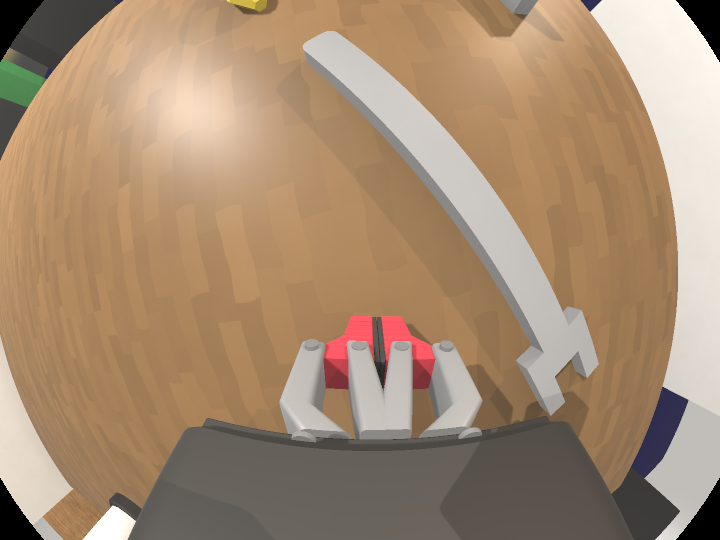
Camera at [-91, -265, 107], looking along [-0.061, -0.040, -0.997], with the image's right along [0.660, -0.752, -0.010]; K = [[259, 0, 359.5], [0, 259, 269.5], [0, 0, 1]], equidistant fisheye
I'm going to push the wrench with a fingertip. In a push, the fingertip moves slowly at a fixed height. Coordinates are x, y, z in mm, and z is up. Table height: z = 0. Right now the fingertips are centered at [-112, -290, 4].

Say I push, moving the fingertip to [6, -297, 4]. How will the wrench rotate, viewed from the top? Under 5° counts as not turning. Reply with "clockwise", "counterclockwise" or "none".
clockwise
